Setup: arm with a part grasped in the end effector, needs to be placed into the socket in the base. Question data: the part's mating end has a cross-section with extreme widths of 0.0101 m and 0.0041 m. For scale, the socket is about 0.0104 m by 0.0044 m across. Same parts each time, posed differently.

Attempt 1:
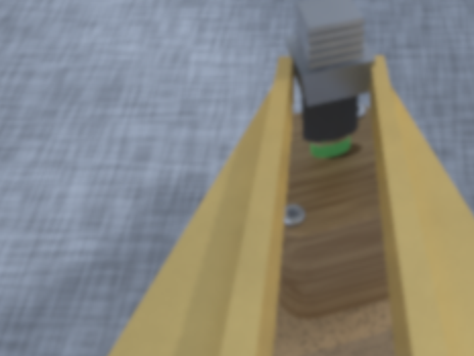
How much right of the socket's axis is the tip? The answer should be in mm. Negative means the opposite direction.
-3.0

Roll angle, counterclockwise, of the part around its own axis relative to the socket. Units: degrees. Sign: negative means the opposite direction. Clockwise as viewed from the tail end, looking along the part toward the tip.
+1

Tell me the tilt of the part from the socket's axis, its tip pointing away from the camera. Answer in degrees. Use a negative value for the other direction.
+1

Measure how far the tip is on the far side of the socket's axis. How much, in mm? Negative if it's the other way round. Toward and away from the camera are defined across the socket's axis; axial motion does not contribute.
+0.2
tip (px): [330, 150]
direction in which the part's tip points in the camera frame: [0.01, 0.81, 0.59]
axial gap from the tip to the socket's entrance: 0.3 mm

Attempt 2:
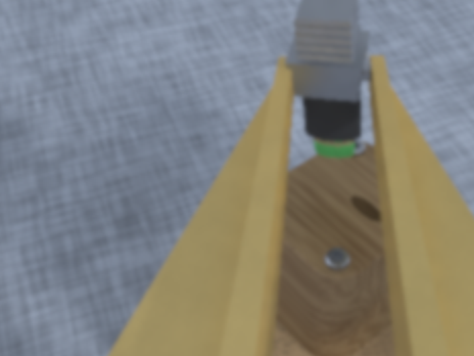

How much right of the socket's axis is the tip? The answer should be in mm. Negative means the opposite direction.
-9.1

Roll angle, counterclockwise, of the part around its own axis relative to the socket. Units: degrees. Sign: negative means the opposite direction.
+38

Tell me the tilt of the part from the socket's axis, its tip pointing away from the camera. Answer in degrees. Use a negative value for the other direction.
+1

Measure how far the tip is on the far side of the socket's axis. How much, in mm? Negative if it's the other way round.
+7.4
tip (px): [334, 152]
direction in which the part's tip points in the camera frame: [0.05, 0.83, 0.56]
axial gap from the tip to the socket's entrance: 10.6 mm

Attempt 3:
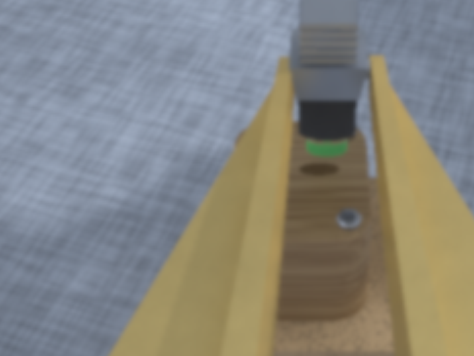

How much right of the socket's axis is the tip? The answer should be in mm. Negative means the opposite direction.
+1.9

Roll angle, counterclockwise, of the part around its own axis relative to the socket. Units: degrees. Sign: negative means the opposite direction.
0

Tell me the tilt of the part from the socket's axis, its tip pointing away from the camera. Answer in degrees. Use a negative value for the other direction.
0

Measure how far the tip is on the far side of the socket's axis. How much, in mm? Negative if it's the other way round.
+0.2
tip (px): [326, 150]
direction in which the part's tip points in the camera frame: [-0.01, 0.81, 0.59]
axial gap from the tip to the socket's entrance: 6.4 mm

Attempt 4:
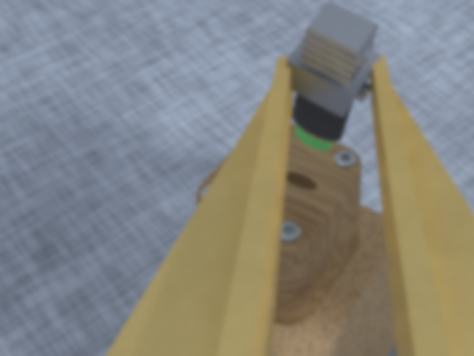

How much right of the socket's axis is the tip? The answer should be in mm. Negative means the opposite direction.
+3.4

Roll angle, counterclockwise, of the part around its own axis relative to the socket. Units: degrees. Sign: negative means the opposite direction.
+4

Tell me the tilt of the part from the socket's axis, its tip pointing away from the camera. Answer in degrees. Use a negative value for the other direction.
+11

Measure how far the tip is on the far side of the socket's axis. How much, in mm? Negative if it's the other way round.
-2.3
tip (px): [312, 140]
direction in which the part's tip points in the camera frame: [-0.16, 0.69, 0.71]
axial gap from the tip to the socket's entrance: 16.9 mm

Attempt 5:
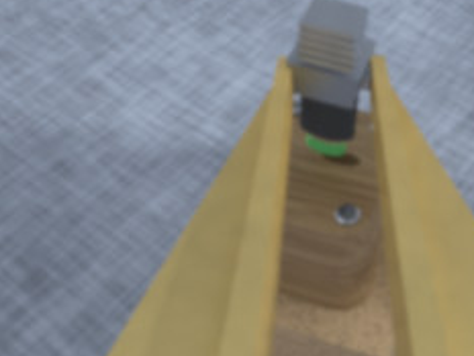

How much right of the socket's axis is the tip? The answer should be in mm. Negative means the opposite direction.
-3.8

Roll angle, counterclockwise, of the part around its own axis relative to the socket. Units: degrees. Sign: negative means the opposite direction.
+1

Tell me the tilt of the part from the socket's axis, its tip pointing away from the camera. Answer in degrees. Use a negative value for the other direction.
+1

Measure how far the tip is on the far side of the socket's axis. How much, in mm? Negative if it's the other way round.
+1.5
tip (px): [325, 147]
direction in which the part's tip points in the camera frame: [-0.04, 0.77, 0.63]
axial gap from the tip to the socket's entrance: 2.3 mm

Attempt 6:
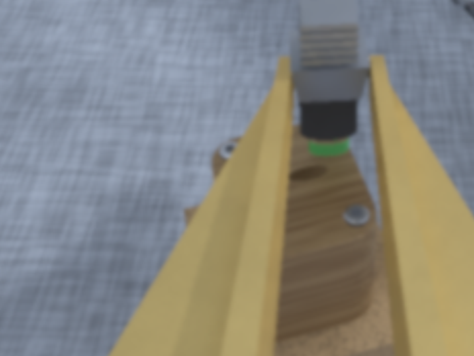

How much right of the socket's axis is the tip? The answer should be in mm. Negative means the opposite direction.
+5.2

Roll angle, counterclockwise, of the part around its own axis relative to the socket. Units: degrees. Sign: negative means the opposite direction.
-13

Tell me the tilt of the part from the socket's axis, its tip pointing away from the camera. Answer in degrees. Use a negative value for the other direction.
+1

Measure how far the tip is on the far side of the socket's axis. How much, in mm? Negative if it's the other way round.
+5.3
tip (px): [328, 150]
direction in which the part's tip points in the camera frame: [0.01, 0.80, 0.60]
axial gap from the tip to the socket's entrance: 2.3 mm

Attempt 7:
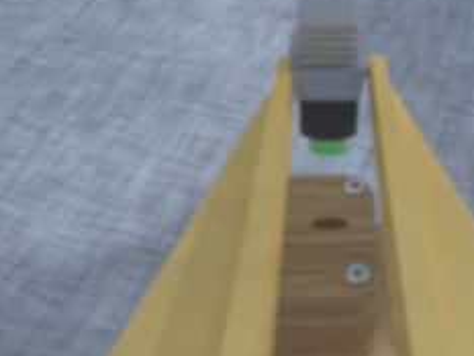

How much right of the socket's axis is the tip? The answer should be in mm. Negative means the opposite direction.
0.0

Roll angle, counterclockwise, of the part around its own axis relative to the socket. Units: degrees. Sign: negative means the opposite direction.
0

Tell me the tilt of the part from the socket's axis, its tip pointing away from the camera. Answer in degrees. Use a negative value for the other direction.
0

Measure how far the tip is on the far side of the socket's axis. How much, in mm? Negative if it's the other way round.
0.0
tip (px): [329, 150]
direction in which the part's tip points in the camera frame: [0.01, 0.81, 0.59]
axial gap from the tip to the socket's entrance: 28.0 mm

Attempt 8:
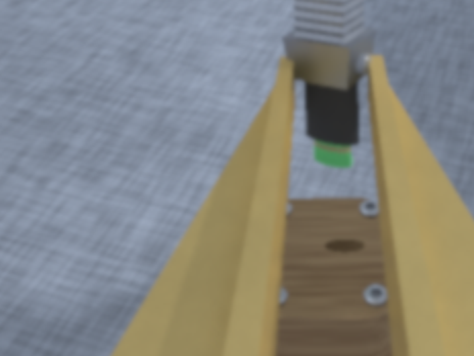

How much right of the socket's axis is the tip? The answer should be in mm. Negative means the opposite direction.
-2.8

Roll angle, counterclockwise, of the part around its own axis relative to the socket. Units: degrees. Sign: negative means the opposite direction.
-28

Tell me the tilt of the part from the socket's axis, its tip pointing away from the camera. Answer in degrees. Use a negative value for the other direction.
-13

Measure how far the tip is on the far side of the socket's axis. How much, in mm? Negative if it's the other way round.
+1.3
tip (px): [332, 162]
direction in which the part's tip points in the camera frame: [0.02, 0.96, 0.28]
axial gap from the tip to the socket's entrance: 26.1 mm
